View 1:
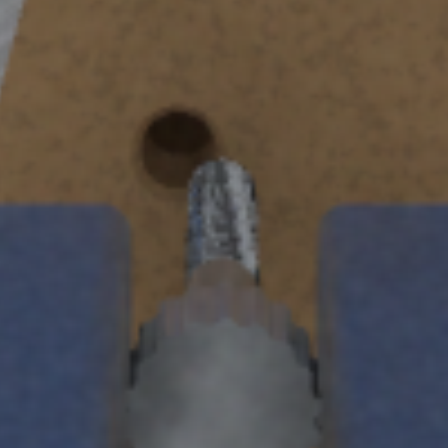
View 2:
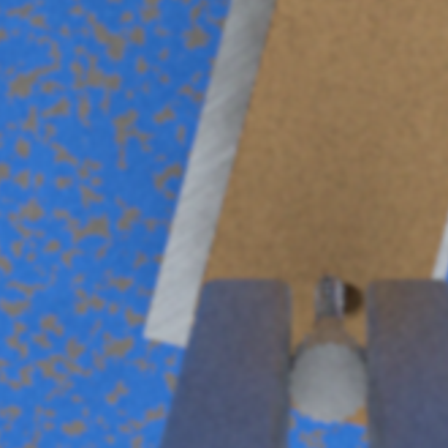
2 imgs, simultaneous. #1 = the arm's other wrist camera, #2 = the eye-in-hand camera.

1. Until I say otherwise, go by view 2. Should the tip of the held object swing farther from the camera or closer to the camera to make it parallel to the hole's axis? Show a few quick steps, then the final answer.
If it were straight, the held object would be seen about 26° from end-on
It's seen about 24° from end-on
Its tail end leans 26 - 24 = 2° closer to the camera, so its tip points farther from the camera
Final answer: Closer
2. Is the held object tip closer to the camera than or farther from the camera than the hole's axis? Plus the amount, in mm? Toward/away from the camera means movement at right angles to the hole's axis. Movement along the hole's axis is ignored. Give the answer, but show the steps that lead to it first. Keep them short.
View 2: tip at [329, 287], hole at [347, 301]
View 1: tip at [222, 191], hole at [178, 154]
Let g be the gap along the axis, d the offset away from view 2's camera, and s the offset to the right in view 2
s ≈ -2.5 mm
In view 2 it looks -1.9 mm out along the axis: 0.44 g + 0.9 d + 0.02 s = -1.9
In view 1 it looks 1.8 mm out along the axis: 0.35 g - 0.93 d + 0.11 s = 1.8
Solving: g = 0.2 mm, d = -2.2 mm
Final answer: 2.2 mm closer
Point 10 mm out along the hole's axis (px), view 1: [172, 223]
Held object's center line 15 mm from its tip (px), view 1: [222, 313]
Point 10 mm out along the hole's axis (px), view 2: [349, 337]
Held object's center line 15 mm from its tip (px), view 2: [329, 339]
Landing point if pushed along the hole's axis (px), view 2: [329, 287]
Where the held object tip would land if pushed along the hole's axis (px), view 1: [222, 189]
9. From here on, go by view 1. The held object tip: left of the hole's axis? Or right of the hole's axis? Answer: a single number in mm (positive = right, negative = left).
2.7
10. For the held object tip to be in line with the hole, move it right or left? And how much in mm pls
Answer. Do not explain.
2.7 mm left
